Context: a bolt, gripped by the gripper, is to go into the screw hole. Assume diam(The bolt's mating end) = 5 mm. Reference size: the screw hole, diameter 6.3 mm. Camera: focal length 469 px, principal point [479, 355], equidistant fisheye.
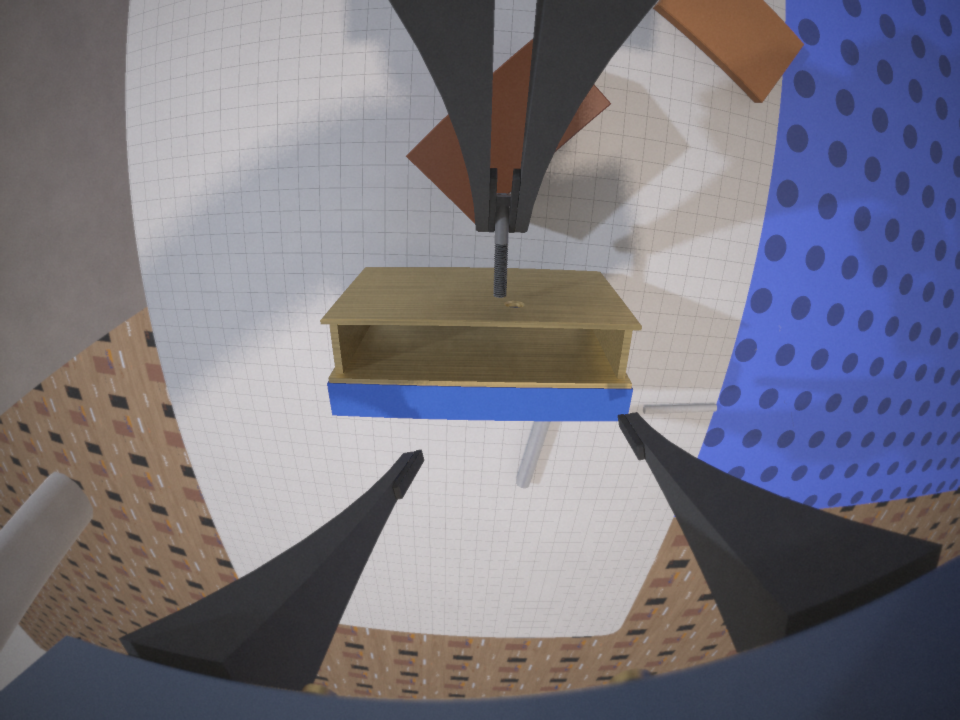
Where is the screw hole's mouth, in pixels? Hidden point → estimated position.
[514, 304]

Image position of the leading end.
[499, 295]

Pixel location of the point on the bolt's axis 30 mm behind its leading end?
[502, 214]

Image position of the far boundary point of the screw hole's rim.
[514, 301]

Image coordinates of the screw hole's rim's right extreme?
[523, 304]

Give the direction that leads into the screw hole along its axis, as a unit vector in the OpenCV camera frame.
[-0.01, 0.89, 0.45]

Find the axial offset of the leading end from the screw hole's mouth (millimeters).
3 mm

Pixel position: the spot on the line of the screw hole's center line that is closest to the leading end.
[514, 295]

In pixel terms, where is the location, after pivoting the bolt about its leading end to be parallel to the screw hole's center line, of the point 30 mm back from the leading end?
[502, 214]

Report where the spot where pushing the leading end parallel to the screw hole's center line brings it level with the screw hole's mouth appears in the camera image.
[499, 304]

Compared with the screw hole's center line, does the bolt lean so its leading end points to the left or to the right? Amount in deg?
0.0 degrees

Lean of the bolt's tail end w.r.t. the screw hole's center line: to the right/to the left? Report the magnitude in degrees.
0.0 degrees

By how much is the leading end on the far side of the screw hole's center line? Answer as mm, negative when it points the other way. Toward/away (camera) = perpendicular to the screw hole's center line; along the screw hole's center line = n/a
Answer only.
0

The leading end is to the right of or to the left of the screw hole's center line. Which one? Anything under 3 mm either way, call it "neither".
Left

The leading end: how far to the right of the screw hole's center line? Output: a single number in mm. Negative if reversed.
-5
